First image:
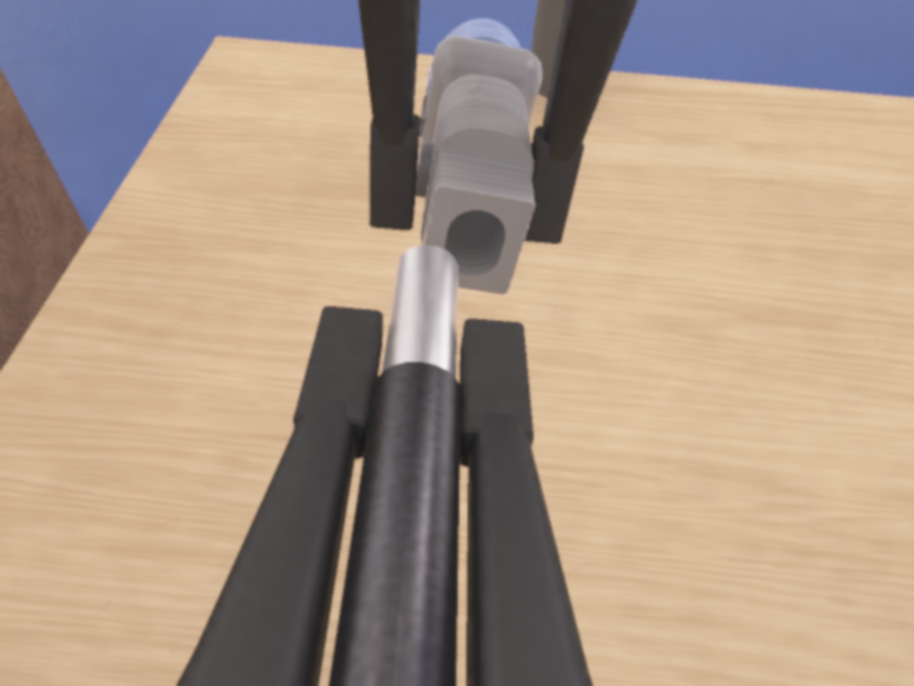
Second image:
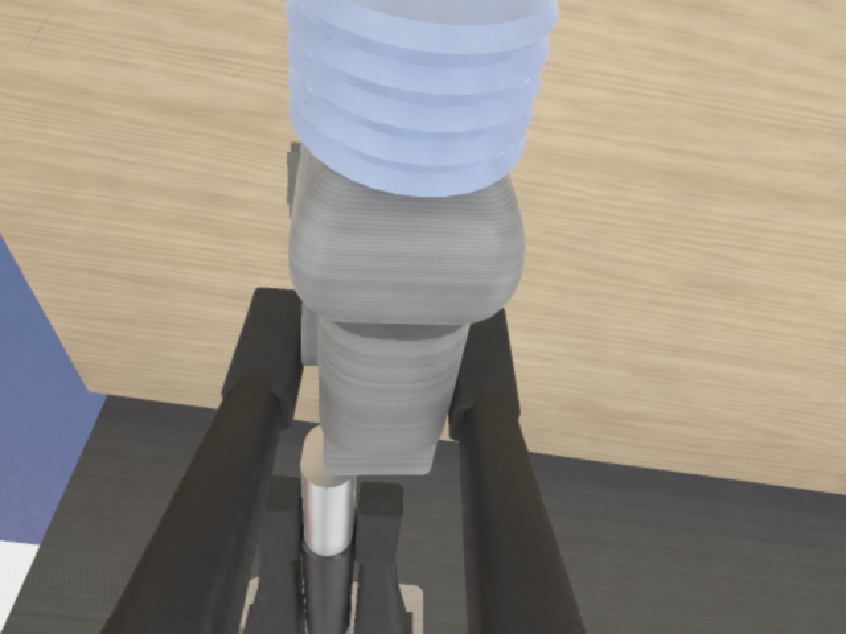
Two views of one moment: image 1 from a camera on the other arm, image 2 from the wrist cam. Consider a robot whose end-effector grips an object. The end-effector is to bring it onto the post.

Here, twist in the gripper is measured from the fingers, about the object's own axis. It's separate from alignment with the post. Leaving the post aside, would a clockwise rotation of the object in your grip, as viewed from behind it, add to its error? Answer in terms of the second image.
No
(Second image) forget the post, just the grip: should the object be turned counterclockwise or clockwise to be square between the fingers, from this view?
clockwise
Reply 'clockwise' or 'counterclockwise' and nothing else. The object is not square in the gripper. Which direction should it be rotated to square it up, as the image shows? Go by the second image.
clockwise
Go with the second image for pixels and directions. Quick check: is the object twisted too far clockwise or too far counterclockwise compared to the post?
counterclockwise
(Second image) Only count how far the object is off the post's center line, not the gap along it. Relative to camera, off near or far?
Near
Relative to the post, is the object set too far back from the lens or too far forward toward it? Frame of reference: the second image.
Too far forward toward the lens, 0.8 mm.
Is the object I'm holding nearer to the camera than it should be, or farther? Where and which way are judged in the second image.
It's nearer than it should be.
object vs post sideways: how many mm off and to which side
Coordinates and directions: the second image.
8.9 mm, right
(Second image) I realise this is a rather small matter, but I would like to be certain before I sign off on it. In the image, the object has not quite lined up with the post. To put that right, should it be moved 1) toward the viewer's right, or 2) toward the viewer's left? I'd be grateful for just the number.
2
